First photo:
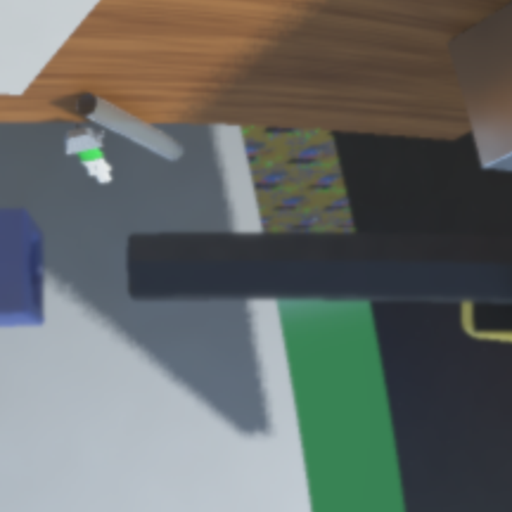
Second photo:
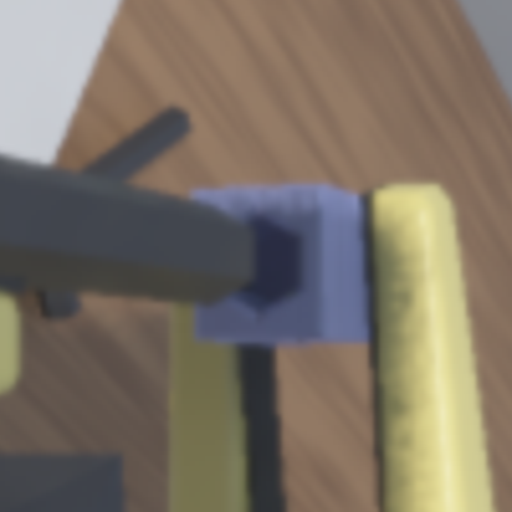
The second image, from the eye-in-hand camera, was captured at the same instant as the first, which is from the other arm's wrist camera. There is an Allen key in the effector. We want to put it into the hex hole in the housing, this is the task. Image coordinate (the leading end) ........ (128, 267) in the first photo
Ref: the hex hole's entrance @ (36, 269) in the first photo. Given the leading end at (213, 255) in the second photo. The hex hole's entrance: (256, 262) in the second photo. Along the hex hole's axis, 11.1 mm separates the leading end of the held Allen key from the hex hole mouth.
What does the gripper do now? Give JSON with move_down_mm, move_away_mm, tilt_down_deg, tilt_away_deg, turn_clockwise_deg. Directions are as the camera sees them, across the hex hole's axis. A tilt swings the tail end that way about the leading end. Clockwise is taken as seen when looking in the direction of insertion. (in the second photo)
{"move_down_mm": 0.0, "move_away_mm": 0.0, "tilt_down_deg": 0, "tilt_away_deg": 0, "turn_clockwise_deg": 0}
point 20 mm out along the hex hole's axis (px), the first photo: (204, 266)
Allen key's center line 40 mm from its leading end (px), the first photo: (458, 268)
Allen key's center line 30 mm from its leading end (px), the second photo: (66, 230)
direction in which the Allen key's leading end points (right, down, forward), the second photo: [0.36, -0.01, 0.93]
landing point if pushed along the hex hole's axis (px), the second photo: (256, 262)
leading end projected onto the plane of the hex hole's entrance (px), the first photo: (36, 269)
